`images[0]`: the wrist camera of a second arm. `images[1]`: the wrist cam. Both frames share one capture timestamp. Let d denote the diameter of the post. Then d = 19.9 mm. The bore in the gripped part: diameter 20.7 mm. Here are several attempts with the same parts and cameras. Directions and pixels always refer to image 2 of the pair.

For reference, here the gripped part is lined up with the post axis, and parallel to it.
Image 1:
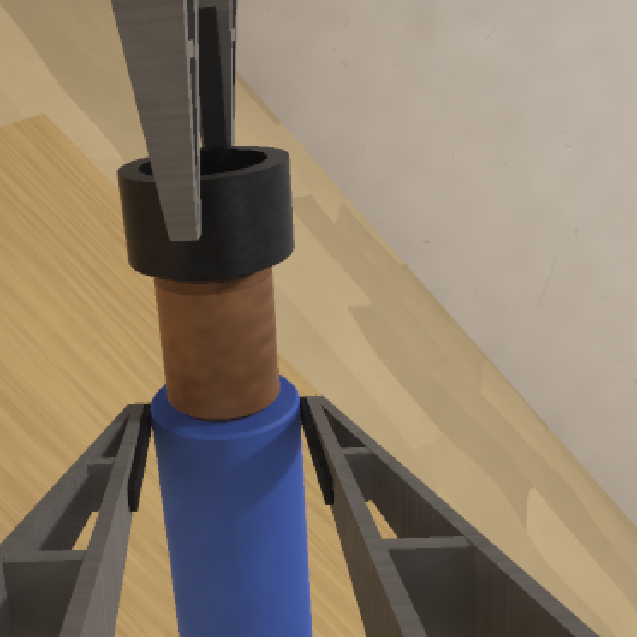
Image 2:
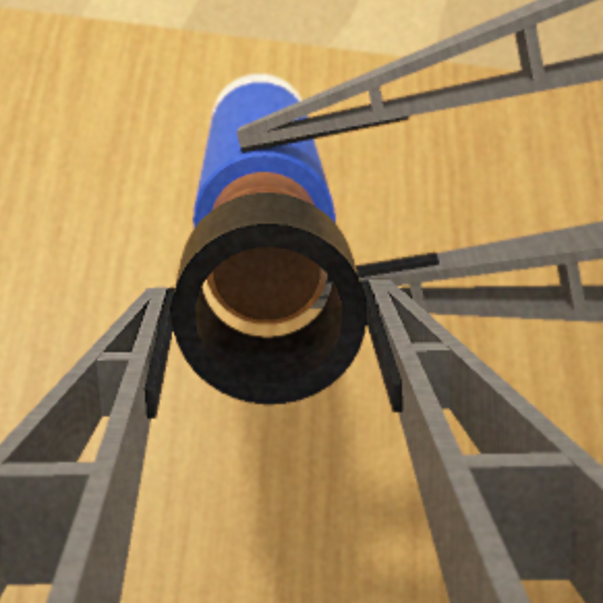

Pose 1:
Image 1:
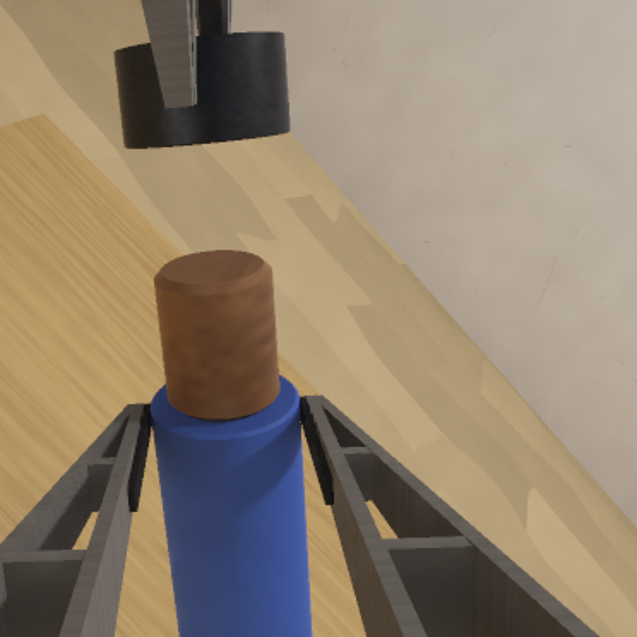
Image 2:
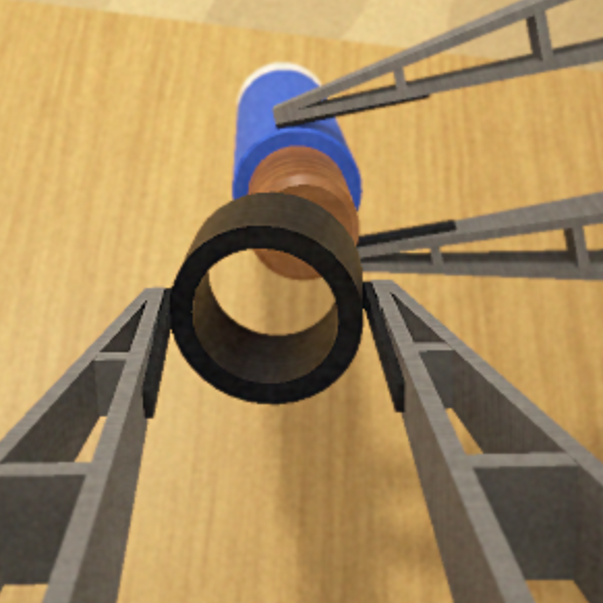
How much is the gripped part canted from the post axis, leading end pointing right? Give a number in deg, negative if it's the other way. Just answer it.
7
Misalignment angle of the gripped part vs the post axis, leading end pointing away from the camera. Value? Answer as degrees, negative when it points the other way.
-1
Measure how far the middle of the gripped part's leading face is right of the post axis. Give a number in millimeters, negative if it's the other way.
-6
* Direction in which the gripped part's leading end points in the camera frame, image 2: [0.18, -0.25, 0.95]

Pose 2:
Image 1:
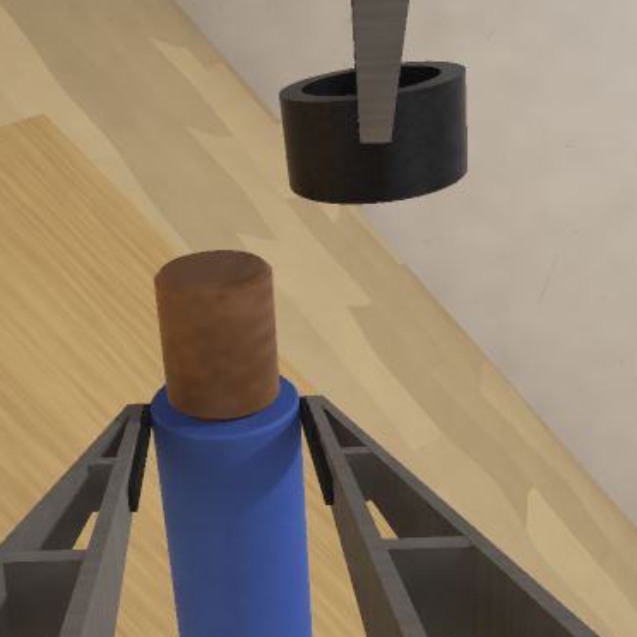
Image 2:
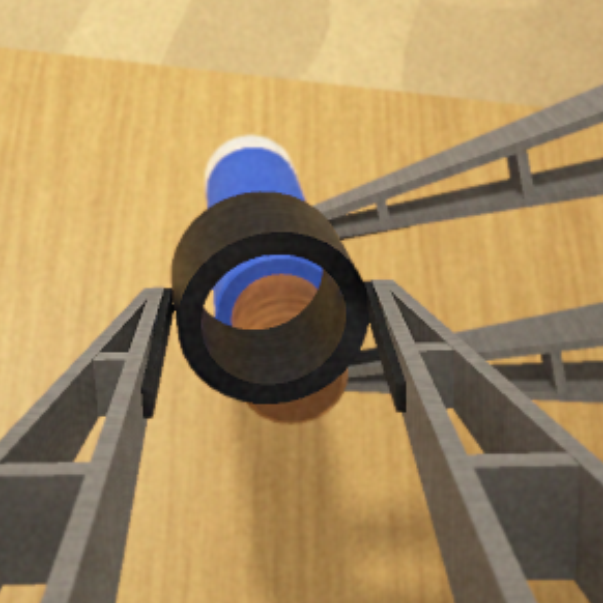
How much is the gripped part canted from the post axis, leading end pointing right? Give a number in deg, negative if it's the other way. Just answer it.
-4
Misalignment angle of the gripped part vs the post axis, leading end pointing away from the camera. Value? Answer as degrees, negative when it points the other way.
-4
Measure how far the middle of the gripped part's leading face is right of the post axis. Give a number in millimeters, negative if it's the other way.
-2
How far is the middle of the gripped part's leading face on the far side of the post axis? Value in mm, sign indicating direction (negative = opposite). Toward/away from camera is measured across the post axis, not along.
-27
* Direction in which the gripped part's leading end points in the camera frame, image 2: [-0.08, -0.32, 0.95]
